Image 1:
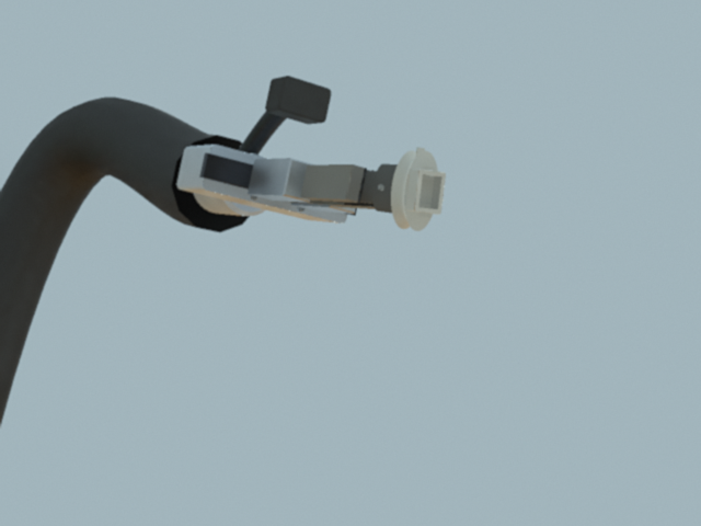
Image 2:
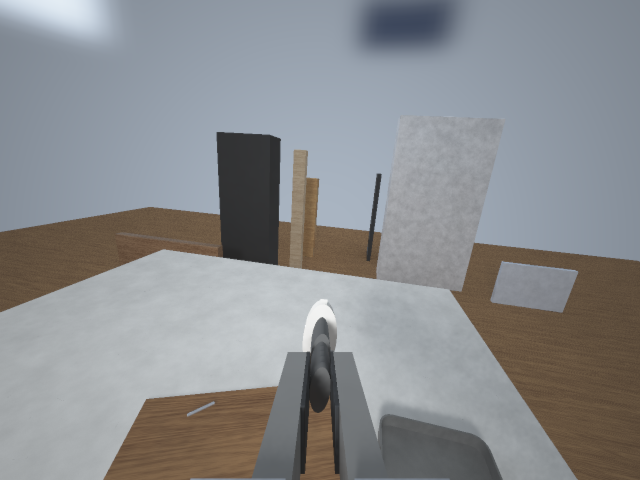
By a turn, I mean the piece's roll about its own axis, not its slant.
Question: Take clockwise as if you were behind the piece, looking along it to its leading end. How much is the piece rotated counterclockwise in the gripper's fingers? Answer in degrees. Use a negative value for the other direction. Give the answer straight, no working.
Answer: -7
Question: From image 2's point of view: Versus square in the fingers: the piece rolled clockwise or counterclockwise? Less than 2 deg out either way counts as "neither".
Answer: Clockwise
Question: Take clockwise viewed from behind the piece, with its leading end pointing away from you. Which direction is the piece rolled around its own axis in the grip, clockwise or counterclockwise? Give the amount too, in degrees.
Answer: Clockwise, 7 deg
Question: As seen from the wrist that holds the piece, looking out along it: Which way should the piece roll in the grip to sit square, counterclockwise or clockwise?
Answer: Counterclockwise
